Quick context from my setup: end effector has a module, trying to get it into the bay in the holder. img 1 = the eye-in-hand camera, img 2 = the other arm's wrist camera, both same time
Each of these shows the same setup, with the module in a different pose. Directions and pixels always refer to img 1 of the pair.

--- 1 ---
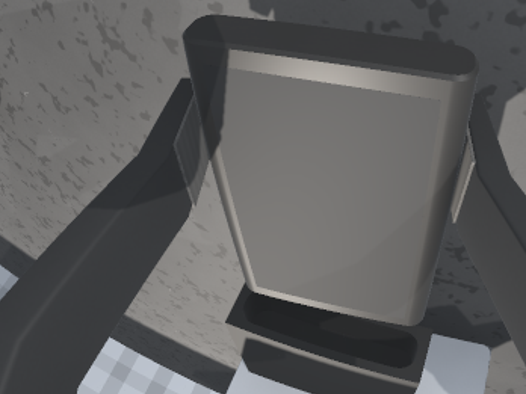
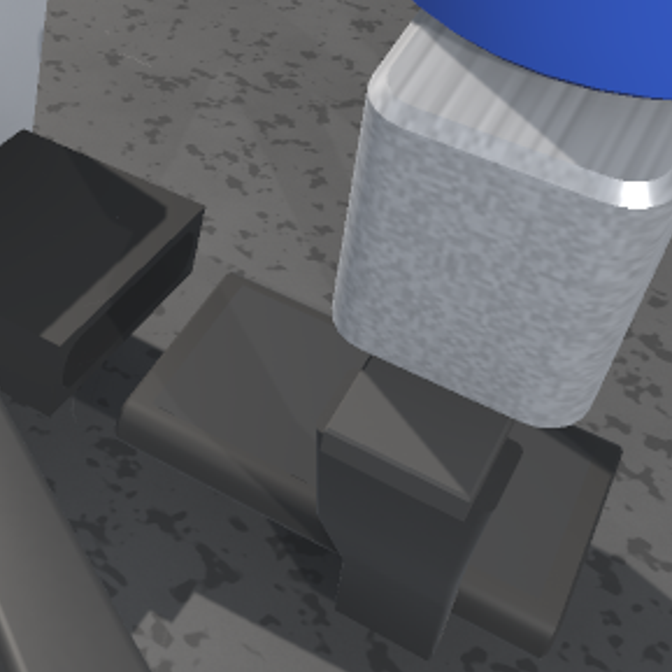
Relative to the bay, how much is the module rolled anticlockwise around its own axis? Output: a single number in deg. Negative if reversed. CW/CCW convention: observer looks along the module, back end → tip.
4
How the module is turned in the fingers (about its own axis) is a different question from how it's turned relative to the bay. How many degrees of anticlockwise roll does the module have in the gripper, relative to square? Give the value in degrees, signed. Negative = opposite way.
-12
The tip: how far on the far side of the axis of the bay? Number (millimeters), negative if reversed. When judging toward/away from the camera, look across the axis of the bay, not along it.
6
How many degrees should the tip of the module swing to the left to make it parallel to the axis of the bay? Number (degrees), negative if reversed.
1
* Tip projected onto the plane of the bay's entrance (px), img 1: (334, 312)
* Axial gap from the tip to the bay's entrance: 12 mm

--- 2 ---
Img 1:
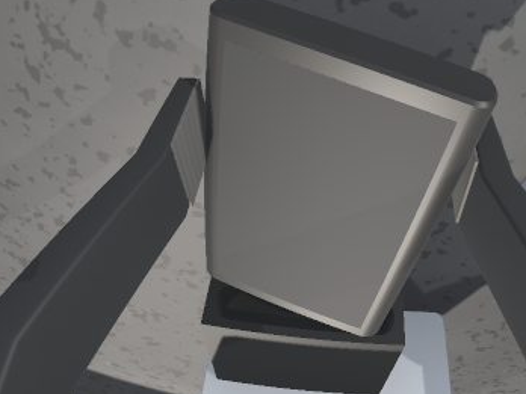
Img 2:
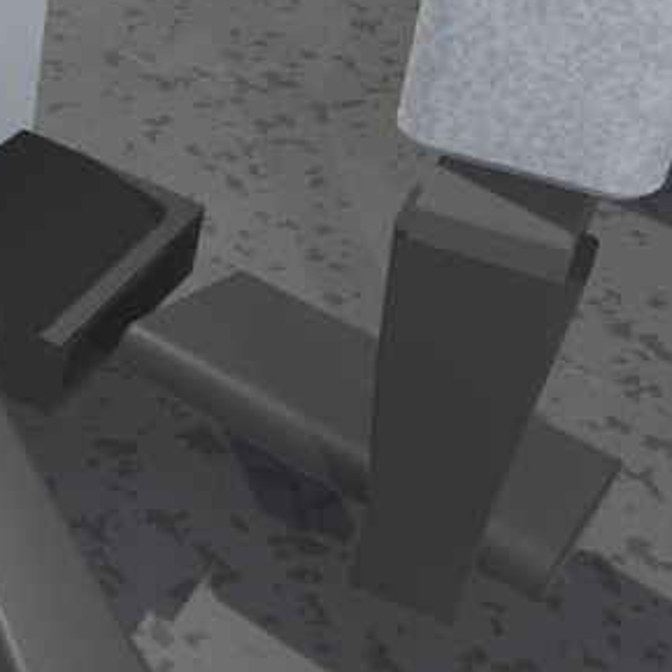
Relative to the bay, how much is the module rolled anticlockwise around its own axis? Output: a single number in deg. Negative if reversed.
-15
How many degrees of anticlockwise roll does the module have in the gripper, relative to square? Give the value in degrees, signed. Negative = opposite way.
-15
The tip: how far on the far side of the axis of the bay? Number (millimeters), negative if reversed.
0
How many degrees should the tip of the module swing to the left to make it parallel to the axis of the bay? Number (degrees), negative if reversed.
-4
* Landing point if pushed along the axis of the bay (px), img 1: (291, 310)
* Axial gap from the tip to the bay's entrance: 10 mm

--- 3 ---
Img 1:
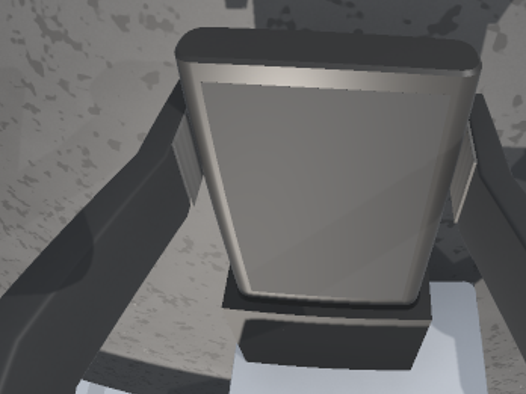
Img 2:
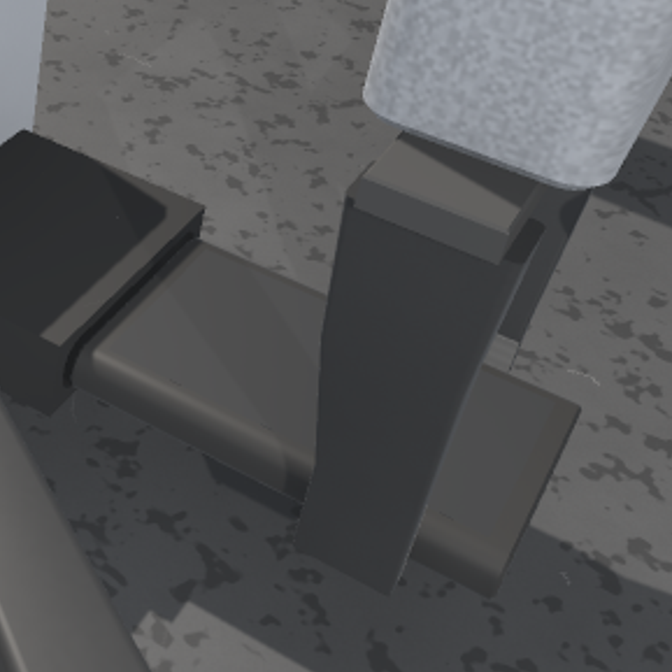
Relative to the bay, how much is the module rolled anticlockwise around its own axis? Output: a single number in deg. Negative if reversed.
0
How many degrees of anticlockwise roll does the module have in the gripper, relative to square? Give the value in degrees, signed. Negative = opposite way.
0
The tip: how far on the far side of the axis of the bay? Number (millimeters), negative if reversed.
0
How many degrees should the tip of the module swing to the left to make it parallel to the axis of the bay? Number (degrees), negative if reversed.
0
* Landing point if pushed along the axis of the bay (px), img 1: (327, 289)
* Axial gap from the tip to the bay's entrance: 1 mm

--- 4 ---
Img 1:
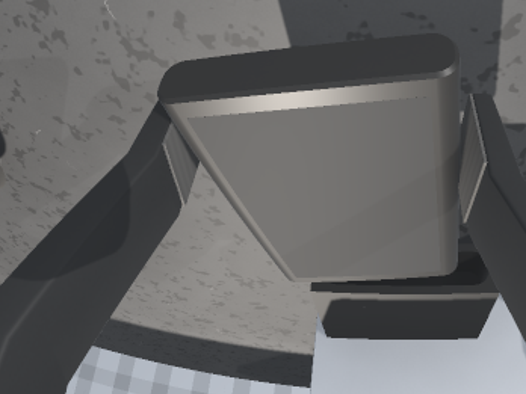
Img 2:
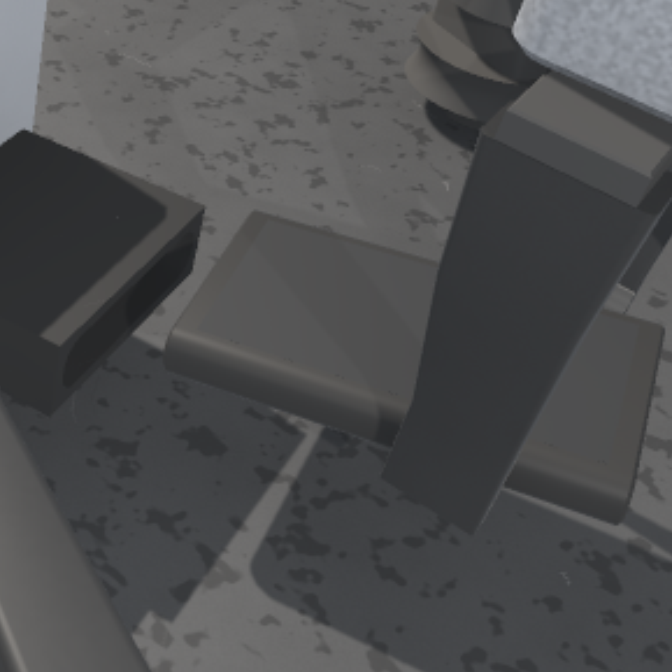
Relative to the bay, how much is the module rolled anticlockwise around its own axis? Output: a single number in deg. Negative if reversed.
2
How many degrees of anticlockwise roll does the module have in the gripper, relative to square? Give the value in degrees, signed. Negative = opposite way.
1
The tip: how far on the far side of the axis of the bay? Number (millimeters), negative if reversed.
-5
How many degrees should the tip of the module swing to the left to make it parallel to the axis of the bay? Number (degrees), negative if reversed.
6
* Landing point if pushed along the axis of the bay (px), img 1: (370, 280)
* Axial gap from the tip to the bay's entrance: 13 mm

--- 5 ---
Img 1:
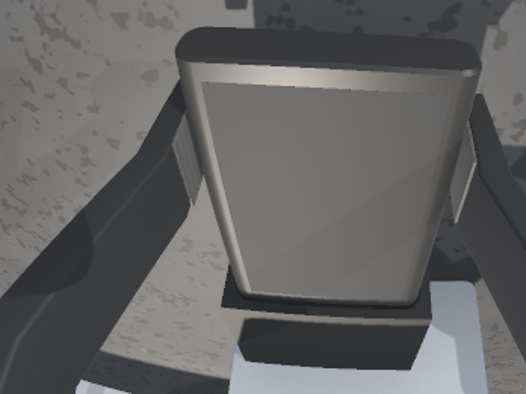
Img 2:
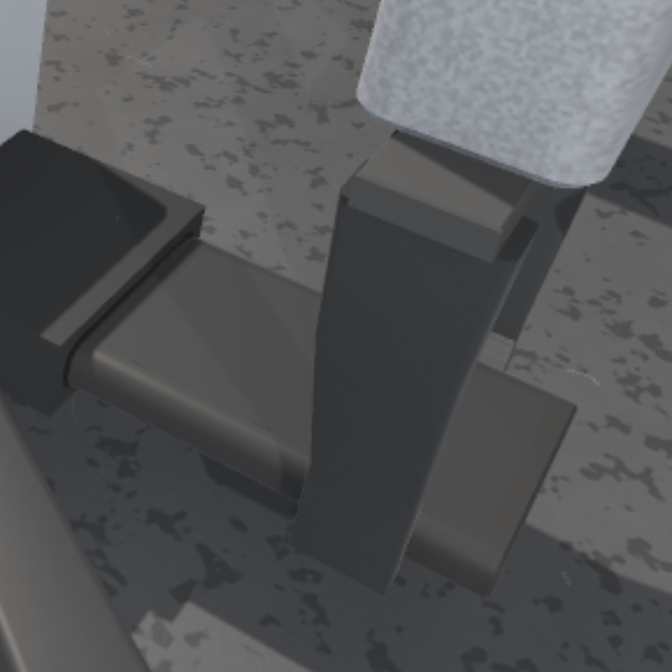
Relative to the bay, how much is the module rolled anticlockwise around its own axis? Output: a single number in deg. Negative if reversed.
0
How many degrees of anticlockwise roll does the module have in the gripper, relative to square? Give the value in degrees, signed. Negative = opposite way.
0
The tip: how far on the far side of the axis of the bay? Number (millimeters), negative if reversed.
0
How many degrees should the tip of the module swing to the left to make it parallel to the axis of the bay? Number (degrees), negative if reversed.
0
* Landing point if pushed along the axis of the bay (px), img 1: (327, 288)
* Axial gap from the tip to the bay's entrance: 0 mm

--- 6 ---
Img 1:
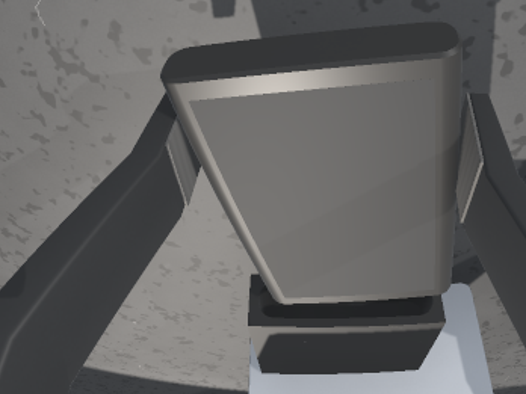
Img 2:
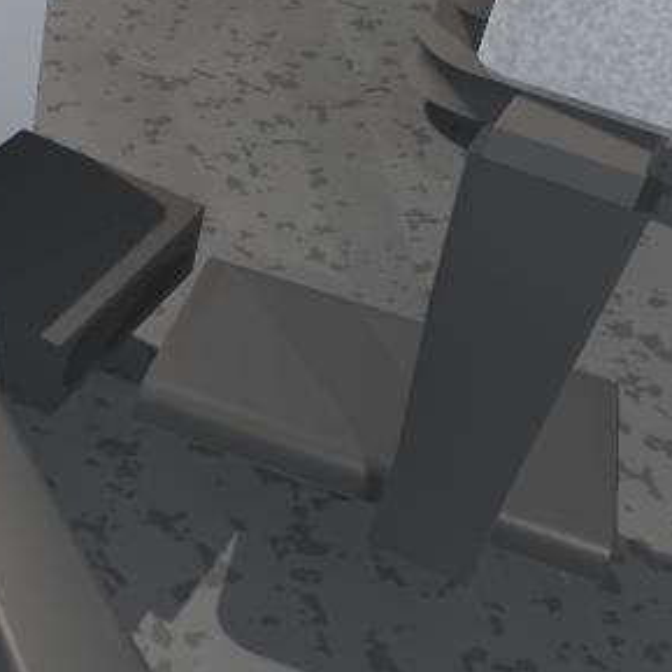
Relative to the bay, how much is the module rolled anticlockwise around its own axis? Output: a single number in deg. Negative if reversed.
-3
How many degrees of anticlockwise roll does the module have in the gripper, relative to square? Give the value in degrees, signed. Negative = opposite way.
2
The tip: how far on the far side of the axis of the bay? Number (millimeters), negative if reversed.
0
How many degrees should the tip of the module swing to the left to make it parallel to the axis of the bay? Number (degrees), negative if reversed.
11
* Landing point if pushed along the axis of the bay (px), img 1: (357, 302)
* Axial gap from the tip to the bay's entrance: 12 mm
